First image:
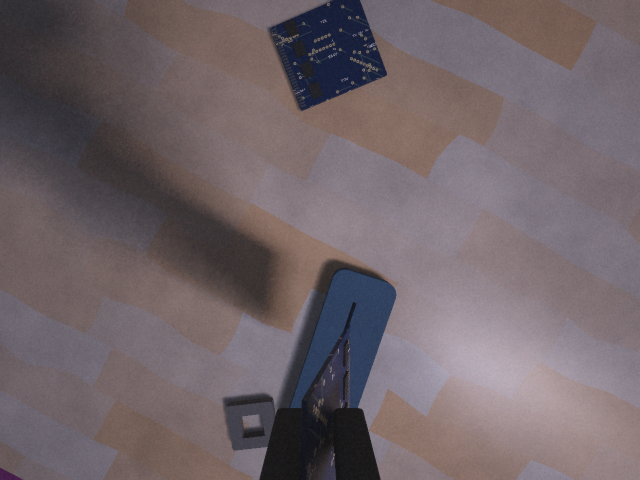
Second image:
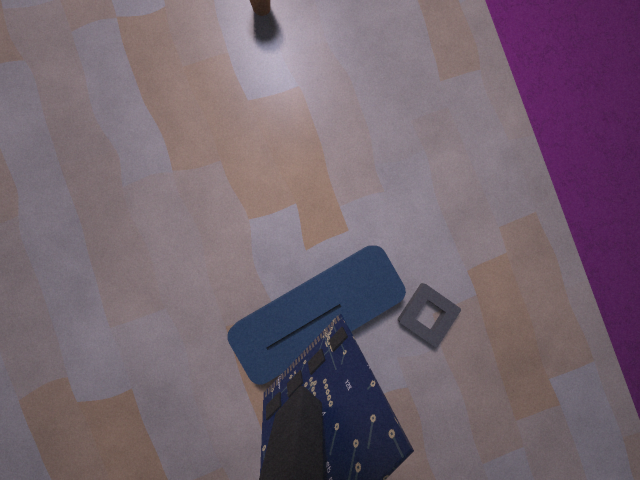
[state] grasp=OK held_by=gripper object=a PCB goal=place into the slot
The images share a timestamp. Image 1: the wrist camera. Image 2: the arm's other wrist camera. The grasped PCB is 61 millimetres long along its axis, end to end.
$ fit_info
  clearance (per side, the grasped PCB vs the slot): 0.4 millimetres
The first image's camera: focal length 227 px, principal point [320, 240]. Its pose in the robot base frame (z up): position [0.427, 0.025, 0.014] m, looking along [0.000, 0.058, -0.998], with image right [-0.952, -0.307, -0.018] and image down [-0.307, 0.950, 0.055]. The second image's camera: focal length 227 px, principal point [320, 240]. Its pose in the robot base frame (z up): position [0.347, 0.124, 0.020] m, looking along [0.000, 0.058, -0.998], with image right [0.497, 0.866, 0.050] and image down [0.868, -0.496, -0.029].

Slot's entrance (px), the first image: [341, 342]
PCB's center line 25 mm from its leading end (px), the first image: [336, 416]
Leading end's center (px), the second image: [302, 353]
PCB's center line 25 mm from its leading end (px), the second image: [310, 398]
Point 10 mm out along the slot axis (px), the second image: [303, 332]
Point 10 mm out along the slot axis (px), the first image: [342, 350]
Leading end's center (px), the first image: [348, 381]
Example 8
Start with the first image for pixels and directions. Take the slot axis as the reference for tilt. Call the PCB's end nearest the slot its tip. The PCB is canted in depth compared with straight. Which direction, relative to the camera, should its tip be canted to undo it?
Toward the camera
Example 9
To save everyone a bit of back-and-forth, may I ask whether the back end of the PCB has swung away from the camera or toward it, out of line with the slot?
Toward
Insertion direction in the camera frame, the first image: [0.02, -0.05, 1.00]
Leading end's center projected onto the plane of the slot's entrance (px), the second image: [304, 326]
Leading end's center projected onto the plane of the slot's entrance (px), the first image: [342, 342]
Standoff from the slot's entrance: 39 mm
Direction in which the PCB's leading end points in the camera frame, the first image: [0.30, 0.04, 0.95]
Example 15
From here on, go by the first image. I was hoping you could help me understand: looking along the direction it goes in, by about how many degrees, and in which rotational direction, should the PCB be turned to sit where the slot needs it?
18° clockwise
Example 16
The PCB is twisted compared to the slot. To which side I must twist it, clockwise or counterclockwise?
Clockwise
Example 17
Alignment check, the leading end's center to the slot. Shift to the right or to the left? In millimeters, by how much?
0 mm
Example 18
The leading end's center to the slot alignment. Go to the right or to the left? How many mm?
0 mm
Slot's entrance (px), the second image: [304, 327]
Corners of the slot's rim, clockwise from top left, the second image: [266, 347], [339, 303], [341, 306], [267, 350]
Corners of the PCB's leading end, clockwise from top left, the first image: [347, 326], [350, 326], [349, 438], [346, 437]
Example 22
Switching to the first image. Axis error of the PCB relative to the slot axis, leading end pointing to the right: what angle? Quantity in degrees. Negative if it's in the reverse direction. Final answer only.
16
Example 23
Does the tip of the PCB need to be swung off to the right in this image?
No.
